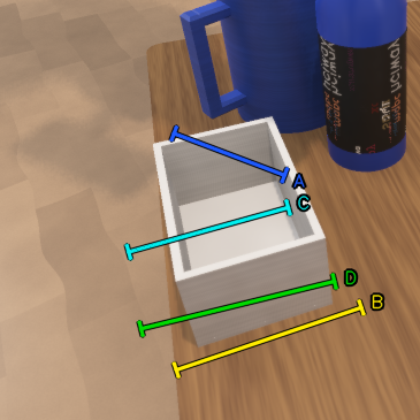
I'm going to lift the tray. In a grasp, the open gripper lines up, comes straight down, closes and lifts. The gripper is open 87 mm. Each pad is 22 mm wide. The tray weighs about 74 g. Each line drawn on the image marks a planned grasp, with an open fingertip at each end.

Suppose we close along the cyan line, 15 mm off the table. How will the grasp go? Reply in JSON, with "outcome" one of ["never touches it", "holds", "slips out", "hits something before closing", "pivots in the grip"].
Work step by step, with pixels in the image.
Open fingertips: [128, 251] and [288, 207]
Way in: a finger hits the tray at [292, 181].
Answer: {"outcome": "hits something before closing"}
